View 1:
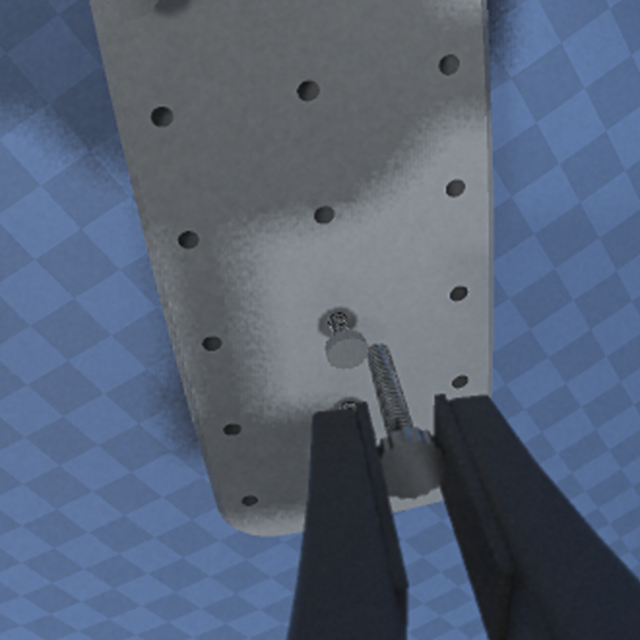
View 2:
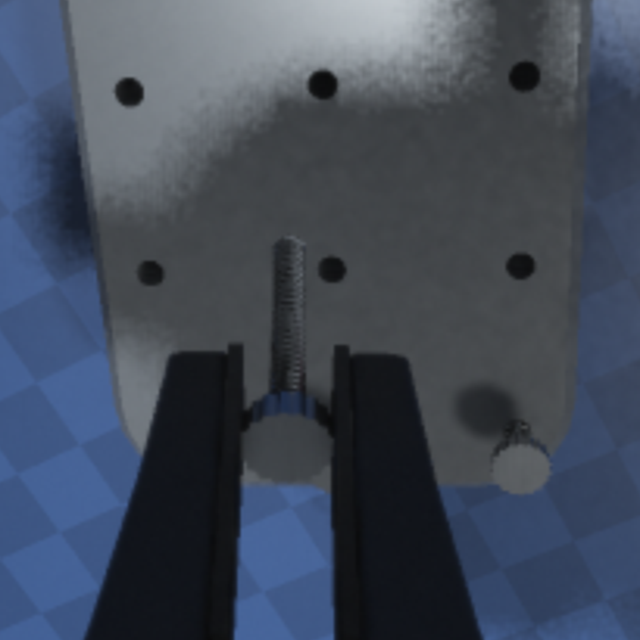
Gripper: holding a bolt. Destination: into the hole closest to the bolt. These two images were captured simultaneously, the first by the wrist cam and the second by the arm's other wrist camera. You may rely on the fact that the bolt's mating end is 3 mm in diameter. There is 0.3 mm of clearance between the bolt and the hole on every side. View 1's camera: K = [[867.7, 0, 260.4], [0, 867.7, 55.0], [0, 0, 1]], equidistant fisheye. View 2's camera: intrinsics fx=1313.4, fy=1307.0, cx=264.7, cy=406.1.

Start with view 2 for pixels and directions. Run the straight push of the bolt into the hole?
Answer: Not yet. Swing the bolt's back end 9 degrees to the left and 12 degrees toward the viewer, pivoting on its tip. Shift the bolt 0.0020 m to the left and 0.0043 m toward the viewer. Then slide it straight in.
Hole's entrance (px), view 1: (324, 215)
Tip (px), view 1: (377, 352)
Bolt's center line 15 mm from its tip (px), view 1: (395, 414)
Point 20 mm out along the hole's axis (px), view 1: (349, 285)
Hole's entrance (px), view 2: (322, 84)
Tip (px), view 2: (289, 247)
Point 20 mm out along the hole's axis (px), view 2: (305, 132)
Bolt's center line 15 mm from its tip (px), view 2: (288, 354)
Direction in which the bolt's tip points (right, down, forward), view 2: [0.02, -0.66, 0.75]
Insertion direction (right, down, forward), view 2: [0.12, -0.46, 0.88]
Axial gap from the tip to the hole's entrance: 0.0407 m
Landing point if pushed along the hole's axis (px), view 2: (327, 125)
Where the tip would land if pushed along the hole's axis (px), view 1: (319, 191)
